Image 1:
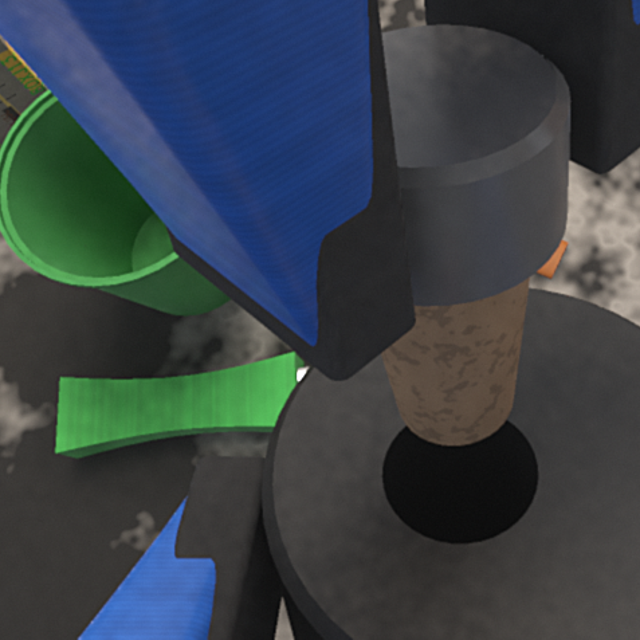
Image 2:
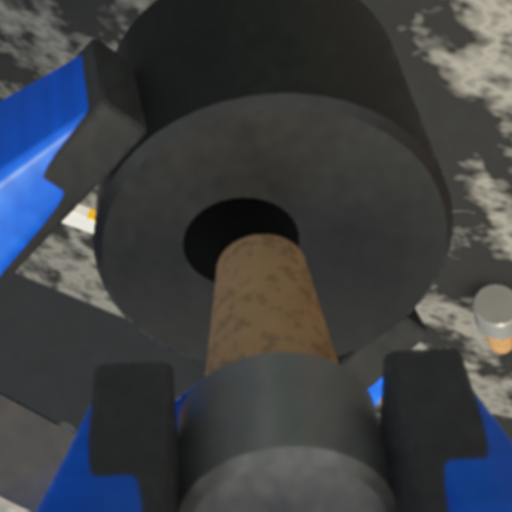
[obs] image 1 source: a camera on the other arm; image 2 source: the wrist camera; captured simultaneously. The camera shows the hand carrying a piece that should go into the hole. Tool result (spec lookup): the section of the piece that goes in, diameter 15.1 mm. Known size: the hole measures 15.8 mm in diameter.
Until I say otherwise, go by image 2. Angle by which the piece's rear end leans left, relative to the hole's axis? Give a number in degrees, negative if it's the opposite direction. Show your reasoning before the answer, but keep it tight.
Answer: Leading end at [261, 269]
30 mm back along its center line: [282, 475]
If it were straight, that would be at [287, 482]
The difference has a component of 4.6 px left
At about 9.95 px/mm, that's 4.6 / 9.95 = 0.5 mm
Its rear end leans asin(0.5 / 30) = 1° that way, so its leading end points right
=> +1
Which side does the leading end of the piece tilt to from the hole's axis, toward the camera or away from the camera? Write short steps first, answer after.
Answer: If it were straight, the piece would be seen about 44° from end-on
It's seen about 42° from end-on
Its rear end leans 44 - 42 = 2° toward the camera, so its leading end points away from the camera
=> Away
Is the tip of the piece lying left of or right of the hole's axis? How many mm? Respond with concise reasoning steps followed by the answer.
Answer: Leading end at [261, 269], hole at [241, 243]
Gap along the axis ≈ 7.8 mm
Pushed straight in, it lands at [256, 228]
Its miss has a component of 16.7 px right
Scale that way ≈ 7.43 px/mm
Offset = 16.7 / 7.43 = 2.2 mm
=> Right, 2.2 mm
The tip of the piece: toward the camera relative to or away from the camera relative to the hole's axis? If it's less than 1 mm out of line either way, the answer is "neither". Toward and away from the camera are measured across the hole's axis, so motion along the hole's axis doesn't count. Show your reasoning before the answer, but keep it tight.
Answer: Image 2: leading end at [261, 269], hole at [241, 243]
Image 1: leading end at [455, 396], hole at [460, 470]
Let g be the gap along the axis, d the offset away from image 2's camera, and s the offset to the right in image 2
s ≈ 2.2 mm
In image 2 it looks 3.6 mm out along the axis: 0.68 g + 0.74 d - 0.01 s = 3.6
In image 1 it looks 7.0 mm out along the axis: 0.55 g - 0.54 d + 0.64 s = 7.0
Solving: g = 7.9 mm, d = -2.3 mm
=> Toward
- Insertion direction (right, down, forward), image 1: [0.02, 0.78, 0.63]
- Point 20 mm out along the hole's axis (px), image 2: [253, 360]
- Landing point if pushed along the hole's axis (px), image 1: [456, 443]
